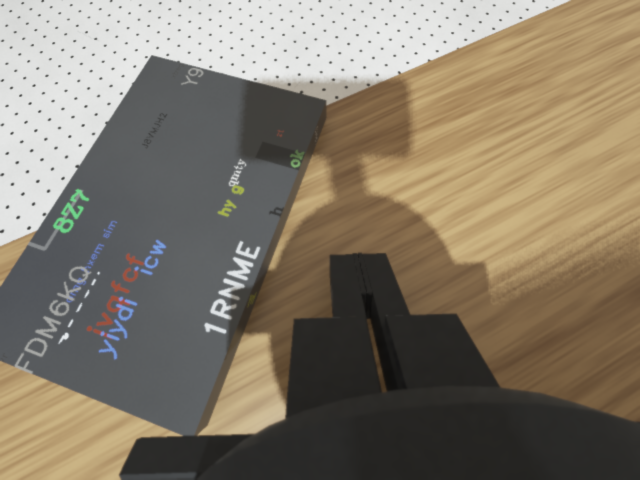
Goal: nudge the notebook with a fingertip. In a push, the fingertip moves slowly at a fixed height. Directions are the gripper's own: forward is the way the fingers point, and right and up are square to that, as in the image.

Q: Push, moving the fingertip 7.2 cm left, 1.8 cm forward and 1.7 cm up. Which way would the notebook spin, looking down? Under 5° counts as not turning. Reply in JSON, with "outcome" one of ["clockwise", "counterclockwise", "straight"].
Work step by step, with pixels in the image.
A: The push goes from (356, 264) to (181, 211).
In the image, it goes mostly left.
The center of mass is at (175, 212).
The push's line passes through the center of mass.
Pushing left, through the center of mass, slides it with almost no turn.
Answer: {"outcome": "straight"}
